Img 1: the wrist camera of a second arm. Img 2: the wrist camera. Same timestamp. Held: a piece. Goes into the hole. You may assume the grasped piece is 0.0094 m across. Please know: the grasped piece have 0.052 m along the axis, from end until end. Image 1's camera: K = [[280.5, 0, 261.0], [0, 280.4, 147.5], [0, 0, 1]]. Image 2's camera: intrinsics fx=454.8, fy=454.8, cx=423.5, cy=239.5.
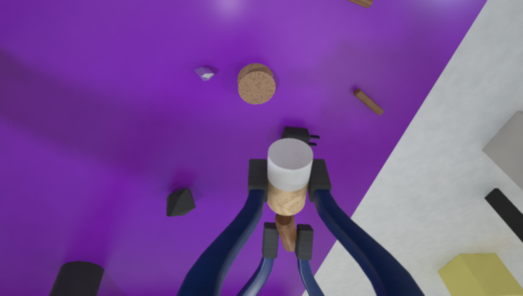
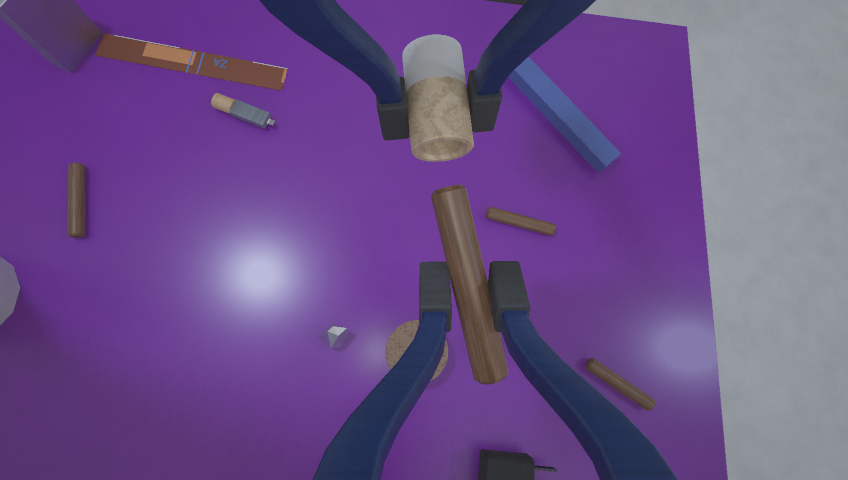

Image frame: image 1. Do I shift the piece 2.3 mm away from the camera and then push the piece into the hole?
Not yet. Swing the piece's tail end 5.8 deg left and 15.7 deg towards the camera, pivoting on its tip. Then make that move, and slide it straight in.
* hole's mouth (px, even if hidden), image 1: (285,199)
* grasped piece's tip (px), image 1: (284,218)
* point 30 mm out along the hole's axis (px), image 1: (282,234)
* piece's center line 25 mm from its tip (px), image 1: (287,232)
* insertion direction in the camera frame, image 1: [0.00, -0.73, -0.69]
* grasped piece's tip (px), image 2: (447,187)
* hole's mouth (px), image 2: (442,150)
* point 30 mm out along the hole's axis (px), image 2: (455,260)
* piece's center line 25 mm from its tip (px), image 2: (469,280)
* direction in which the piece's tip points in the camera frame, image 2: [-0.23, -0.97, -0.05]
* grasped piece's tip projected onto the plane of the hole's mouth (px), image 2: (442,146)
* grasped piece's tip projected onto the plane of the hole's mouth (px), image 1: (285,204)
